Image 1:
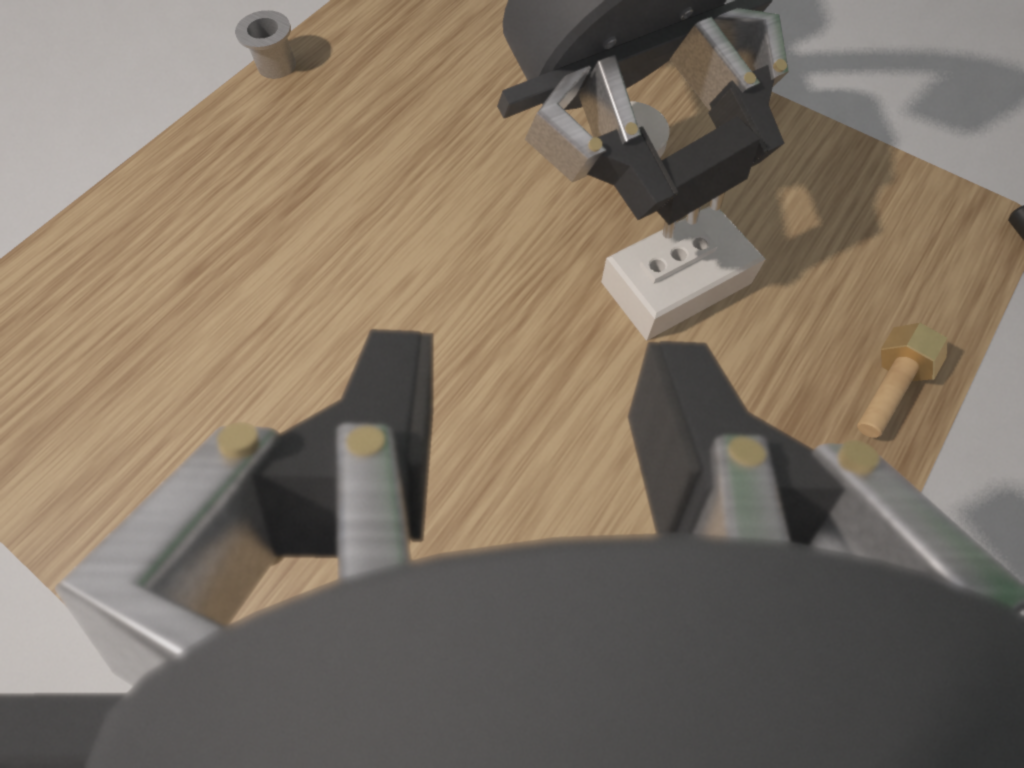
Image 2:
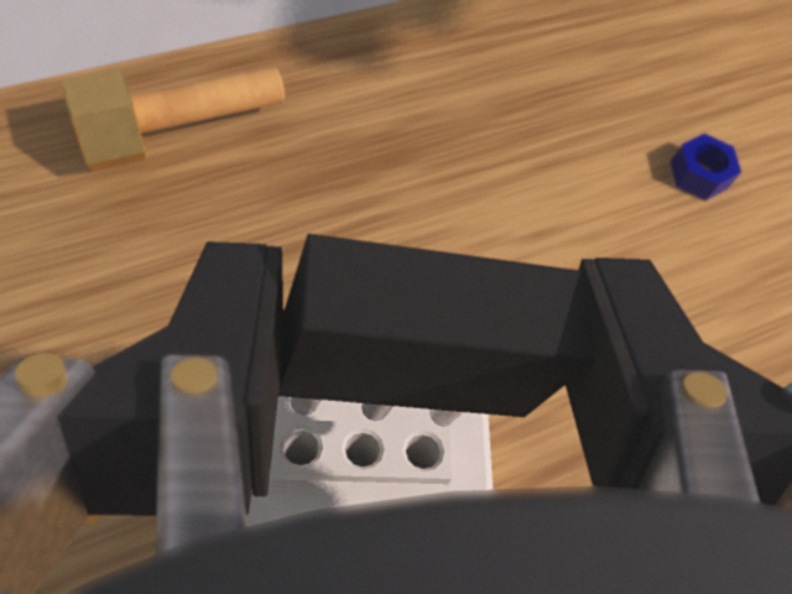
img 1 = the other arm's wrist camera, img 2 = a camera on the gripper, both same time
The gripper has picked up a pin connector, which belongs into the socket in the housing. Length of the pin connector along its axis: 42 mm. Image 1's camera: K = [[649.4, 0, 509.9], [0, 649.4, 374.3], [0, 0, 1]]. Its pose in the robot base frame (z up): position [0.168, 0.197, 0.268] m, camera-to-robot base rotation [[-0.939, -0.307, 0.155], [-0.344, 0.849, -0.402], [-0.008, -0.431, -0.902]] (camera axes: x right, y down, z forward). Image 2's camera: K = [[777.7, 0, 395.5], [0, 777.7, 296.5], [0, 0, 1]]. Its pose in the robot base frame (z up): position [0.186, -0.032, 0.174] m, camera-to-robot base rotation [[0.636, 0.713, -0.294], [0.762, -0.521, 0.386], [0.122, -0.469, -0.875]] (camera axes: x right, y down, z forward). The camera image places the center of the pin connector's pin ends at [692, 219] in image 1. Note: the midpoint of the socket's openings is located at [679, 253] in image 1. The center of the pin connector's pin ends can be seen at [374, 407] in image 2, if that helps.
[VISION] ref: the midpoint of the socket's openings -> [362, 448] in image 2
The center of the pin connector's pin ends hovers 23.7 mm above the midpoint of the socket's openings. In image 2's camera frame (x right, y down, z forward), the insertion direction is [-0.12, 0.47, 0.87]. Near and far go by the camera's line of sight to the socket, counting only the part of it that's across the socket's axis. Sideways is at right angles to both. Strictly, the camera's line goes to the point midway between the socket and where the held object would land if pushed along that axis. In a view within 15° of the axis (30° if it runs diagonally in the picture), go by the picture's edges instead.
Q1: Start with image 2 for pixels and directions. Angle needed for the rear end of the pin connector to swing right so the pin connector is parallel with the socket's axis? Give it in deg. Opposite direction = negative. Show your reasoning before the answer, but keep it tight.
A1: Bottom at [374, 407]
30 mm back along its center line: [426, 335]
If it were straight, that would be at [396, 331]
The difference has a component of 29.8 px right
At about 7.37 px/mm, that's 29.8 / 7.37 = 4.0 mm
Its rear end leans asin(4.0 / 30) = 8° that way, so its bottom points left
=> -8

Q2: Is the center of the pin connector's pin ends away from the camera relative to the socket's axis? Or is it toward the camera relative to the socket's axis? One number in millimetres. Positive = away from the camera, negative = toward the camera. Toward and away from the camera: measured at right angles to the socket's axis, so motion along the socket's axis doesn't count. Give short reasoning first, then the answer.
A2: Image 2: bottom at [374, 407], socket at [362, 448]
Image 1: bottom at [692, 219], socket at [679, 253]
Let g be the gap along the axis, d the offset away from image 2's camera, and s the offset to the right in image 2
s ≈ 0.0 mm
In image 2 it looks 7.1 mm out along the axis: 0.3 g + 0.95 d = 7.1
In image 1 it looks 14.7 mm out along the axis: 0.62 g - 0.61 d - 0.49 s = 14.7
Solving: g = 23.7 mm, d = 0.0 mm
=> 0.0

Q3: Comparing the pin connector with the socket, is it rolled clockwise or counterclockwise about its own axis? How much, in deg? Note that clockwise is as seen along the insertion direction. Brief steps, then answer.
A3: Across its bottom, its midline runs from [291, 400] to [454, 414]
Matched to the socket, that would run from [291, 400] to [454, 414]
So it's rolled about 0°
=> 0°

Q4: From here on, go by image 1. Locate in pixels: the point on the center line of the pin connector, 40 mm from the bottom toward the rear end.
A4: [706, 154]

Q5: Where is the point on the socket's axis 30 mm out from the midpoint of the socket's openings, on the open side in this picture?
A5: [696, 210]

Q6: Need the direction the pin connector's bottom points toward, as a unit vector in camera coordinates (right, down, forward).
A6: [0.13, 0.37, 0.92]

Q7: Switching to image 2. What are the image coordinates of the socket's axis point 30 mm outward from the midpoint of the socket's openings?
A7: [378, 393]

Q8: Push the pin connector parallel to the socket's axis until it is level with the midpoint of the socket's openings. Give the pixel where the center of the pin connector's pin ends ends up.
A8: [363, 449]

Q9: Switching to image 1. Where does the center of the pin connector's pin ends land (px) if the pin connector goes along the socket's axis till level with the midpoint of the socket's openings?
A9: [679, 253]

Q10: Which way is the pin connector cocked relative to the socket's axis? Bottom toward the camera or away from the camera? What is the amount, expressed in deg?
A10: Away, 6°

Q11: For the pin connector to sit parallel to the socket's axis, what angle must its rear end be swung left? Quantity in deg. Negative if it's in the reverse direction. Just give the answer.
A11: -5
